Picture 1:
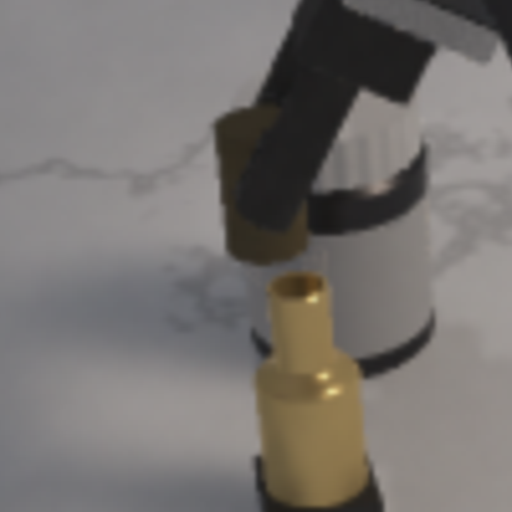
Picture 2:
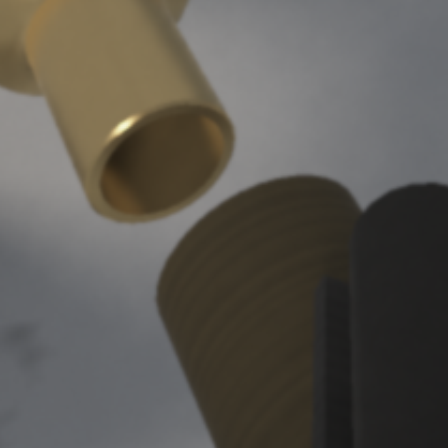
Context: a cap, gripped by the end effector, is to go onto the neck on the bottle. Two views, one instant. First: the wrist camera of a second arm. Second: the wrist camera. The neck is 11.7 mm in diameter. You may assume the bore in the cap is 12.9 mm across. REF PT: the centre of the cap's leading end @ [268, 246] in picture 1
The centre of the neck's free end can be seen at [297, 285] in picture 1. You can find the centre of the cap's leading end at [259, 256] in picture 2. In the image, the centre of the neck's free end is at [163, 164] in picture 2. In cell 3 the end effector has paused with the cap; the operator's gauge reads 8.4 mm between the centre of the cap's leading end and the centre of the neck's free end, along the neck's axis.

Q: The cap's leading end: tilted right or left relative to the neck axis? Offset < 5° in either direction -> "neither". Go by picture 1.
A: neither

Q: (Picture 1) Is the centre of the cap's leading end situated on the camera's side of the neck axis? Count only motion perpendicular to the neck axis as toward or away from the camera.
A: no

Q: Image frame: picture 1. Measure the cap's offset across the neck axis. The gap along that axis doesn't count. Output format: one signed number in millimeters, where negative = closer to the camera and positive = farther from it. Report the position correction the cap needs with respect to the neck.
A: -0.9
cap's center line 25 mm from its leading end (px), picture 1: [256, 124]
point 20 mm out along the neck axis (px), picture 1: [288, 190]
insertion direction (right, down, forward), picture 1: [0.08, 0.94, 0.34]
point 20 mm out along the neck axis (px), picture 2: [275, 392]
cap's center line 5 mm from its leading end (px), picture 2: [288, 312]
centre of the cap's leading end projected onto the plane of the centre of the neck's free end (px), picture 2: [214, 173]
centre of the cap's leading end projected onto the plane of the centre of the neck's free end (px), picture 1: [272, 285]
